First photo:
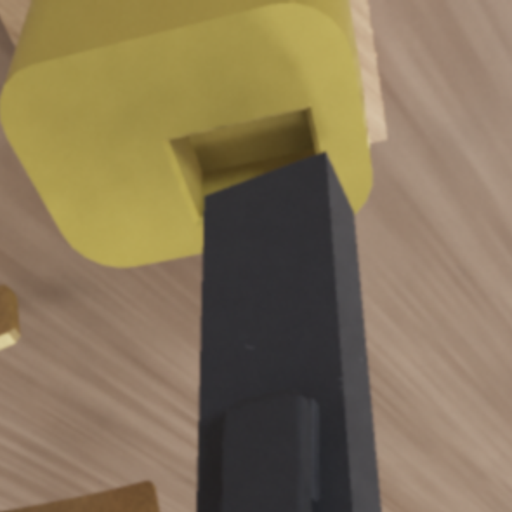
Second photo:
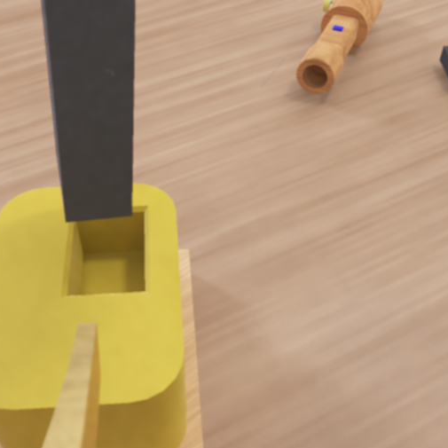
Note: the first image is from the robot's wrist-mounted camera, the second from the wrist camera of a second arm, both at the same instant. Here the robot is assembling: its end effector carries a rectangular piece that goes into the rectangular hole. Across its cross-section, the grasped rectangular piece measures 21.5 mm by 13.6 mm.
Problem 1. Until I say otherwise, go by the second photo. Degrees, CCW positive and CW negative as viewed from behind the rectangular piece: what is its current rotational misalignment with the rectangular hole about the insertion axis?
9.8°
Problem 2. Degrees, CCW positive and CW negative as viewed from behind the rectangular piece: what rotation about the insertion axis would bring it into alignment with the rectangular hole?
-9.8°
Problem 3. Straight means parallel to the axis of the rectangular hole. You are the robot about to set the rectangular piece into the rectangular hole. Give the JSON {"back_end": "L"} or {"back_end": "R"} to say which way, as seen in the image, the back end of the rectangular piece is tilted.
{"back_end": "R"}
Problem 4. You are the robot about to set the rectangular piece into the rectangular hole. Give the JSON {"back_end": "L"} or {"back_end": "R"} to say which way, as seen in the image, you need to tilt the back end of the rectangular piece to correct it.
{"back_end": "L"}
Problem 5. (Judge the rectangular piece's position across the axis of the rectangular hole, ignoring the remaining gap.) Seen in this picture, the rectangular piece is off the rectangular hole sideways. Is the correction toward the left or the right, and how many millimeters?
Toward the right, 1 mm
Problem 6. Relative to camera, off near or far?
Far
